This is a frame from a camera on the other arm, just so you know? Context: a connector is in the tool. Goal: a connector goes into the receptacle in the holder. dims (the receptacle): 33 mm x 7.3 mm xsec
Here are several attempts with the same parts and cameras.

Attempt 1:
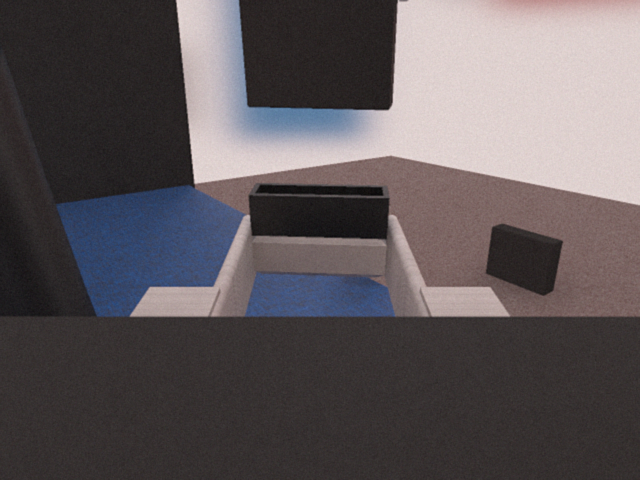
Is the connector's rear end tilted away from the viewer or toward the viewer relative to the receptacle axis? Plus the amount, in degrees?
0 degrees
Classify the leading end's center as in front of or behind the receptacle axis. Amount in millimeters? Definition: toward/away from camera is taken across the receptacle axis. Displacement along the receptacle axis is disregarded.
in front, 6.9 mm
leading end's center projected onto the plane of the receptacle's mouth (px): [319, 199]
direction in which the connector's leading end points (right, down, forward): [0.02, 0.91, 0.42]

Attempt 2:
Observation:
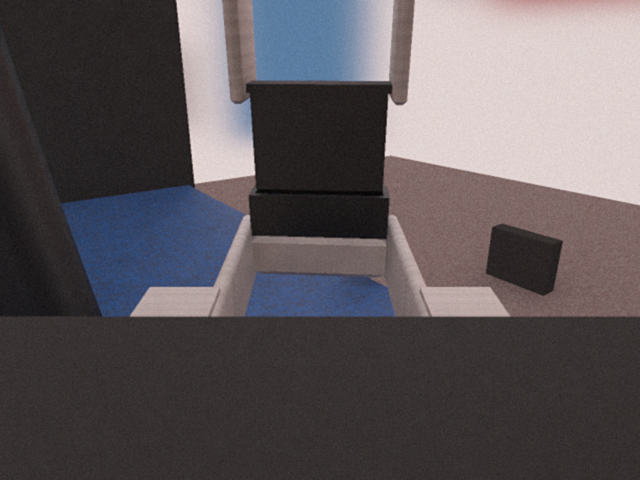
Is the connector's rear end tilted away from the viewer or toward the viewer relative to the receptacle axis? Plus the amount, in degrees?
0 degrees
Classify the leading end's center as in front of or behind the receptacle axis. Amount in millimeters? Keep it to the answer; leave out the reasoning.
0.0 mm
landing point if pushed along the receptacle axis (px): [319, 190]
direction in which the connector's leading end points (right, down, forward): [0.00, 0.90, 0.43]

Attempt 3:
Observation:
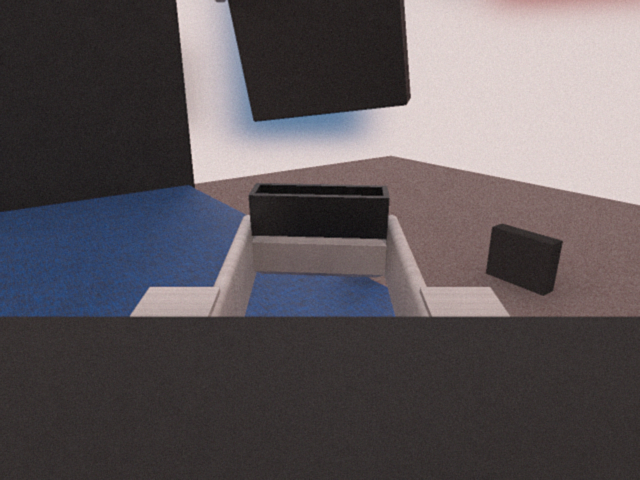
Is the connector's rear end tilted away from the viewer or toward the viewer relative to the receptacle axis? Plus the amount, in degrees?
0 degrees
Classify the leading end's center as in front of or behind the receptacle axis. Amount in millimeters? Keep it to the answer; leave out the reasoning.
in front, 16.6 mm
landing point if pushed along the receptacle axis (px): [329, 213]
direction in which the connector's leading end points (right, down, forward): [0.15, 0.90, 0.42]
